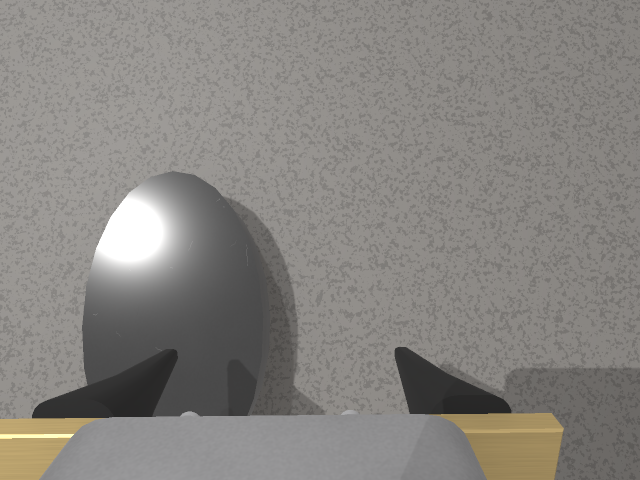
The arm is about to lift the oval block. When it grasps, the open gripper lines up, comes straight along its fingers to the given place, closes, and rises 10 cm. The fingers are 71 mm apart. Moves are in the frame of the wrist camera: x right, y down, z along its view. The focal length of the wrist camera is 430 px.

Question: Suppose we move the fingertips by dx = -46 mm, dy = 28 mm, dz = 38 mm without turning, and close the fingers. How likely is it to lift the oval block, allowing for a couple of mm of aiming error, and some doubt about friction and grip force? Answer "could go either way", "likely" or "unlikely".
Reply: likely
